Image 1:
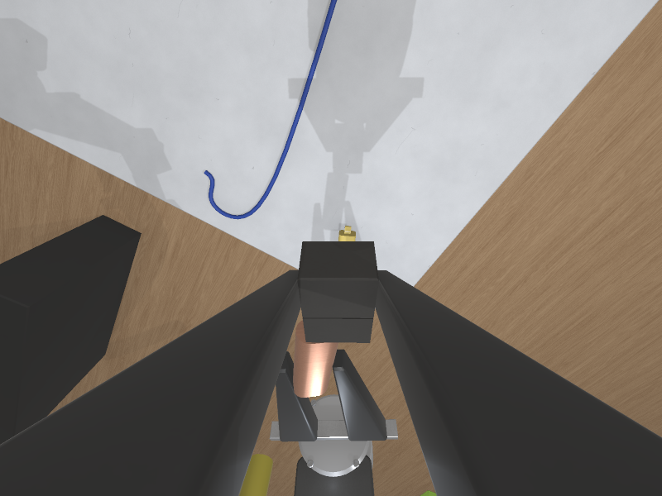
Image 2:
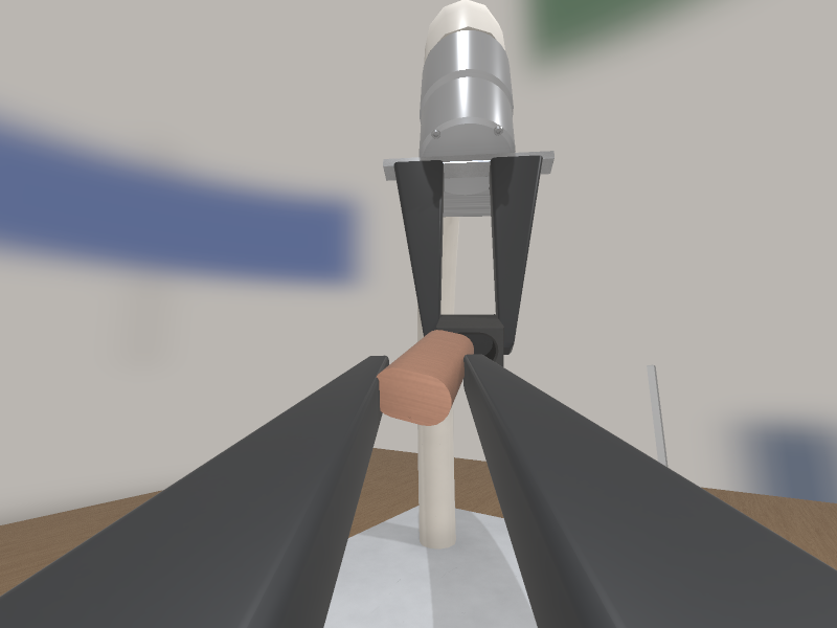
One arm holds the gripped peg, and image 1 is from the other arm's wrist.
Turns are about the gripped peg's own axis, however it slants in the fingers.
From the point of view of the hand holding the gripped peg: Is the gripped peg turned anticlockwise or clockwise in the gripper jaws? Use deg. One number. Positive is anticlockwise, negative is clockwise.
-11
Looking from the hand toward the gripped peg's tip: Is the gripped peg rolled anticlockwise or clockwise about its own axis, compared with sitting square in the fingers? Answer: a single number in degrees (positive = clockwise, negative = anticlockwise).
11
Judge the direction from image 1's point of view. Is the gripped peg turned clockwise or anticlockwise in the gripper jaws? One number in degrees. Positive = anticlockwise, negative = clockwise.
11
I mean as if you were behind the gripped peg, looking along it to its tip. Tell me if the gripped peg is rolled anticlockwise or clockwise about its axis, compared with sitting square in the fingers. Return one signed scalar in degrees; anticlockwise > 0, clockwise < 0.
-11
